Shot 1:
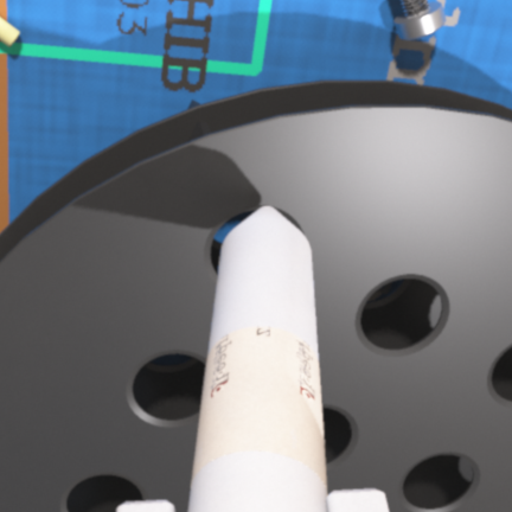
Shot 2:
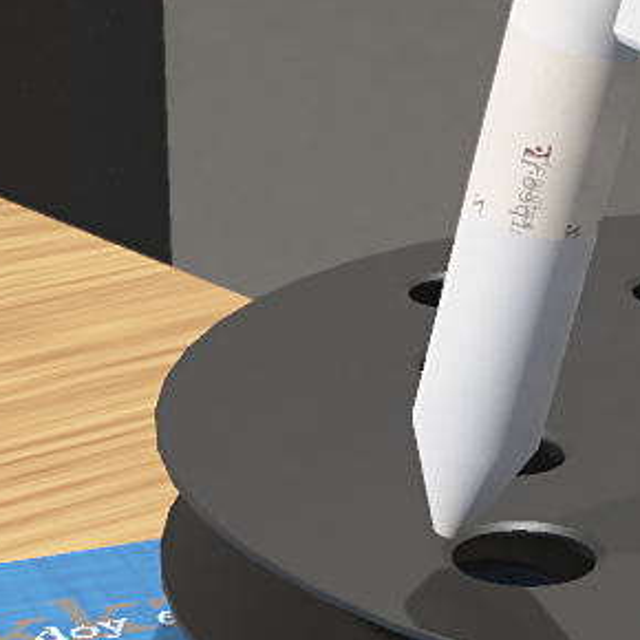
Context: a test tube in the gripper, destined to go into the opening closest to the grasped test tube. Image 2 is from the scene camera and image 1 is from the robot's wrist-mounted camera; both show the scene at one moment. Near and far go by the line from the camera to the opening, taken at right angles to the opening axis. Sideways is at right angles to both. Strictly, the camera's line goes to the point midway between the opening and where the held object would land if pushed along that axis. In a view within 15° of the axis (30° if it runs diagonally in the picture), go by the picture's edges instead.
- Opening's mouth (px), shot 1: [255, 252]
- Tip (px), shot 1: [267, 214]
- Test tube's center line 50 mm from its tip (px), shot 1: [263, 334]
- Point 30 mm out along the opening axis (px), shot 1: [274, 305]
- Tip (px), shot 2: [449, 530]
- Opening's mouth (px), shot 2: [524, 553]
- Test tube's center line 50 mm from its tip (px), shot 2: [516, 272]
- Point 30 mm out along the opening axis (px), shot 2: [529, 395]
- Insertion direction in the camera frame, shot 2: [-0.01, 0.89, 0.45]
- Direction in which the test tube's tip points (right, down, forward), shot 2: [-0.22, 0.83, 0.52]
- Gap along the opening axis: 6.7 mm
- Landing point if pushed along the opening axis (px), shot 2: [448, 565]
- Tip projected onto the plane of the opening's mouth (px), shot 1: [262, 205]
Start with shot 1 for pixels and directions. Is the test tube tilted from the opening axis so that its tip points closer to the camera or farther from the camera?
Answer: Closer
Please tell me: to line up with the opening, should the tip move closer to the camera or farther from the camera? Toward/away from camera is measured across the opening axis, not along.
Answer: Farther
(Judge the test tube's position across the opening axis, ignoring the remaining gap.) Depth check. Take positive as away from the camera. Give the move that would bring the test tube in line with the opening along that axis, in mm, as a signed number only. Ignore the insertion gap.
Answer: +13.2
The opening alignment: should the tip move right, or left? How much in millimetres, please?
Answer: Left, 7.1 mm
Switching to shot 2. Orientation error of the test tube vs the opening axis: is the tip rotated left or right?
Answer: Left
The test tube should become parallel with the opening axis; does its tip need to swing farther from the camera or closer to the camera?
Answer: Closer
